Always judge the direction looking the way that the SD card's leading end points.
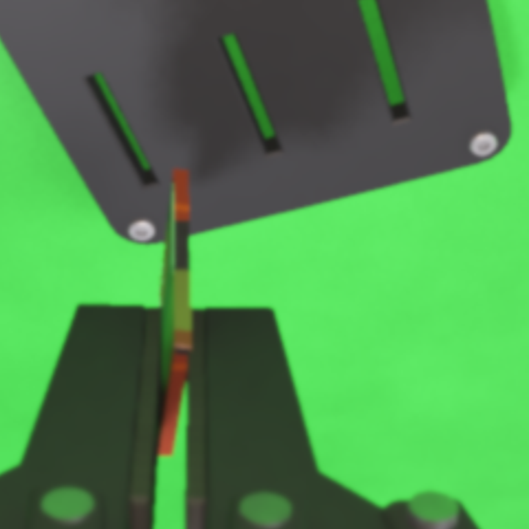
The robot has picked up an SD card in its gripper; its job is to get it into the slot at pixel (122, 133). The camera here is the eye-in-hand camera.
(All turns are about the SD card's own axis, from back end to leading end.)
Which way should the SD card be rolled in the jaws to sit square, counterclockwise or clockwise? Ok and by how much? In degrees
counterclockwise, 4.9 degrees

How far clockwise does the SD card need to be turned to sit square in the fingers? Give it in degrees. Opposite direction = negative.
-4.9
